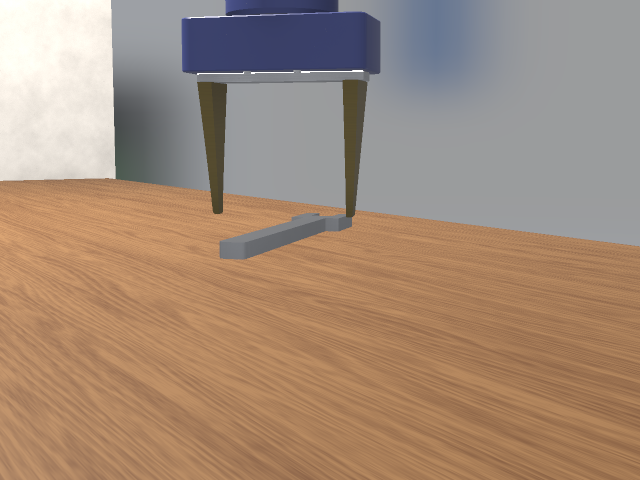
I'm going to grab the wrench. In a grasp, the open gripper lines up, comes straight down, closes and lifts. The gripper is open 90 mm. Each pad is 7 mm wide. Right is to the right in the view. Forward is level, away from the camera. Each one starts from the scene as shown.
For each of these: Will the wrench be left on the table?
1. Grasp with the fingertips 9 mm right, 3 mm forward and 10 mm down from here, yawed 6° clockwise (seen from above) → No
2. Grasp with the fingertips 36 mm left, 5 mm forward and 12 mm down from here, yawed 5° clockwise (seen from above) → Yes
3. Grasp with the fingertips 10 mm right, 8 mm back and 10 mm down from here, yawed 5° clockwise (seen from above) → No
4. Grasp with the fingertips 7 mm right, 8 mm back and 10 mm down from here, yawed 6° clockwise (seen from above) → No
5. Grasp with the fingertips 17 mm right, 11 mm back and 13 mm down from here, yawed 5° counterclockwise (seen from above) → No
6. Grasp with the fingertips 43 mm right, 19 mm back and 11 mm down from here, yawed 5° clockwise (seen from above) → Yes
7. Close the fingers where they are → Yes
